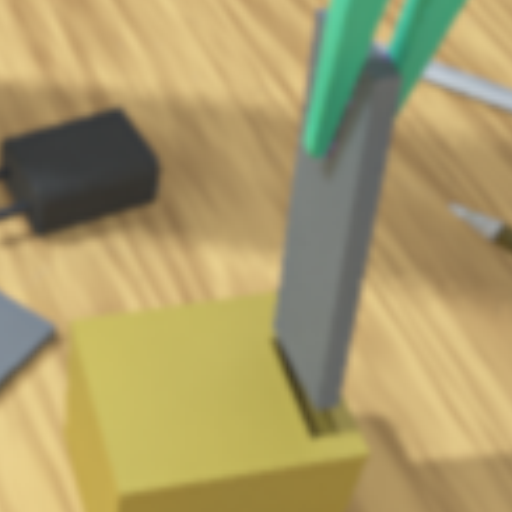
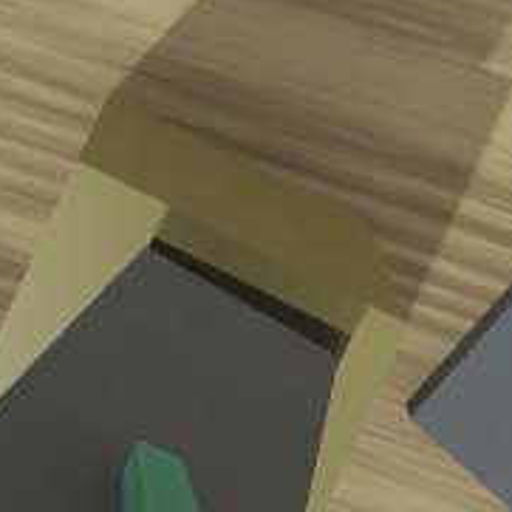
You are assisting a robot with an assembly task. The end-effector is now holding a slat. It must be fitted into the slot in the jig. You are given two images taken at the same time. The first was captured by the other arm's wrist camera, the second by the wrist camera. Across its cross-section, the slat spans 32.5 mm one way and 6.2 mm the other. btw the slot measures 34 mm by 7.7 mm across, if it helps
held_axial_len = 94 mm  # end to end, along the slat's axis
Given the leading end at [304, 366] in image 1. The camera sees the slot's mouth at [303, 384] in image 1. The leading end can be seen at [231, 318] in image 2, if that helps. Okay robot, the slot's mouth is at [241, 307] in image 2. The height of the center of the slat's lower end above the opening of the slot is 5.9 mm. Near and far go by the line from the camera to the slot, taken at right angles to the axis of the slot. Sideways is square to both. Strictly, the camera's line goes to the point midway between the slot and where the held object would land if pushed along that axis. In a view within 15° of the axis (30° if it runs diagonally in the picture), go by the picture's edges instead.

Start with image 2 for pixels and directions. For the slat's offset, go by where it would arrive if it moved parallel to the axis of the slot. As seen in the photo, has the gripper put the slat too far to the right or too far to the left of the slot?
It has put it too far to the left.

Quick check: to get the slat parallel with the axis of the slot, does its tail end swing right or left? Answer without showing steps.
right

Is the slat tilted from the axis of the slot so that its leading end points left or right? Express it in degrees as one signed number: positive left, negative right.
-9

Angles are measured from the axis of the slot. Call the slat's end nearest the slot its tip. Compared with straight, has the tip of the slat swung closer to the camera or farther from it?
farther

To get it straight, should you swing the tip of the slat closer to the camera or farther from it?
closer

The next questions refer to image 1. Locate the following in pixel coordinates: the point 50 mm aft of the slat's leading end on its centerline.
[330, 210]

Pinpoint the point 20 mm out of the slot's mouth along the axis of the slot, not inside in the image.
[318, 337]

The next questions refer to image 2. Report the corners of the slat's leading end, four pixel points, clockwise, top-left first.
[145, 246], [339, 356], [322, 394], [129, 281]

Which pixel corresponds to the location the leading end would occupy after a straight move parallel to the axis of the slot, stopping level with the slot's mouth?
[231, 304]

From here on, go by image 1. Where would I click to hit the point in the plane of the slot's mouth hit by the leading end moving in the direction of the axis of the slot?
[300, 379]
